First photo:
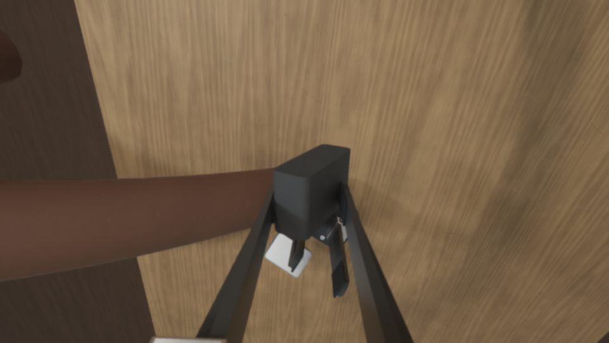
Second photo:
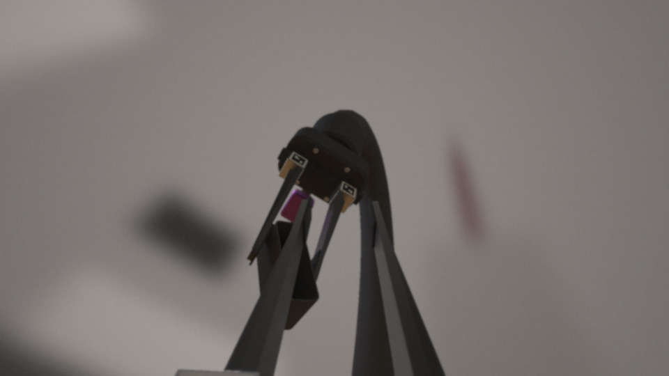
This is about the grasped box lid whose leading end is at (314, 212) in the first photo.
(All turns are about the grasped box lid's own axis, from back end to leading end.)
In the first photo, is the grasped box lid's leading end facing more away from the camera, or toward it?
Away

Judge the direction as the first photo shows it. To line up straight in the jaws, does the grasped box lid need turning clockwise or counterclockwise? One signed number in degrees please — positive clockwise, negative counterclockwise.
-28

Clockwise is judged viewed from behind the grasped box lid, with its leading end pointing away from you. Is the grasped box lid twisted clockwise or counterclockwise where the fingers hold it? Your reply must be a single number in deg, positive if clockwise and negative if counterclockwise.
28
